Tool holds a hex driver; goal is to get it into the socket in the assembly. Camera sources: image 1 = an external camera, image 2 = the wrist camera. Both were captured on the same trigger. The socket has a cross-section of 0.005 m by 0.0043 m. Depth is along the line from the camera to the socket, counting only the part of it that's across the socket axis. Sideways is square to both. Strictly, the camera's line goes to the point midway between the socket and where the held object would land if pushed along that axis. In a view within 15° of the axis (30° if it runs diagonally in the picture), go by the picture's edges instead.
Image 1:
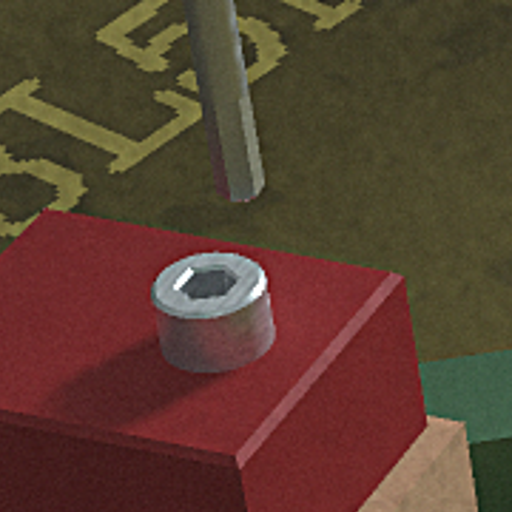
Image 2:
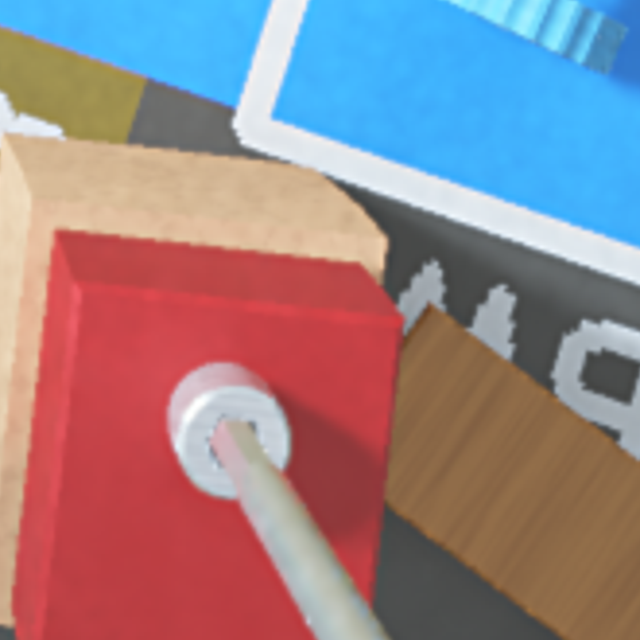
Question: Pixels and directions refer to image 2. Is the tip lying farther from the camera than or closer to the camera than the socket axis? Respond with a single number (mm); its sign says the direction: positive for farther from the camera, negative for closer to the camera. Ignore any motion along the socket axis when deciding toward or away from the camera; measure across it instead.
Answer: -4.1
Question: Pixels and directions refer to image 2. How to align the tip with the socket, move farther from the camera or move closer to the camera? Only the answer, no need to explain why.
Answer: Farther
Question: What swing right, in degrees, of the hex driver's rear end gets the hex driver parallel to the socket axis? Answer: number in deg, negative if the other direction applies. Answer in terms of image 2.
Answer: -2
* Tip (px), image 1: [240, 190]
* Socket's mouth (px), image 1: [207, 281]
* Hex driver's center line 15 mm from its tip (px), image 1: [214, 39]
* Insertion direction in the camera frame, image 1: [0.07, 0.78, 0.63]
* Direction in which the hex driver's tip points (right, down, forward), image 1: [0.06, 0.75, 0.66]
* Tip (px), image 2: [233, 440]
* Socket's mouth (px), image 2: [235, 444]
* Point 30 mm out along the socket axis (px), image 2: [314, 608]
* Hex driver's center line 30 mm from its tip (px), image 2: [330, 602]
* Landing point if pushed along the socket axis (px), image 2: [214, 401]
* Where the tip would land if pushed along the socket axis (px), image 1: [255, 274]
